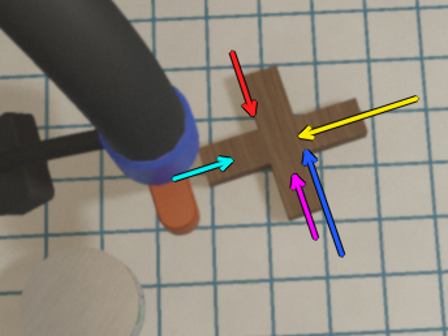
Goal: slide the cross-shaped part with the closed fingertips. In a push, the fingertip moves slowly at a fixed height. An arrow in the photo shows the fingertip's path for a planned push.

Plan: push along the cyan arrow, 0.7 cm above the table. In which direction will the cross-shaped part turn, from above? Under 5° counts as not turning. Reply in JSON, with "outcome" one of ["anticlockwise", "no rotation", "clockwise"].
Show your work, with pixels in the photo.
The push goes from [174, 178] to [230, 160].
In the photo, it goes mostly right.
The center of mass is at [282, 142].
The push's line passes through the center of mass.
Pushing right, through the center of mass, slides it with almost no turn.
Answer: {"outcome": "no rotation"}
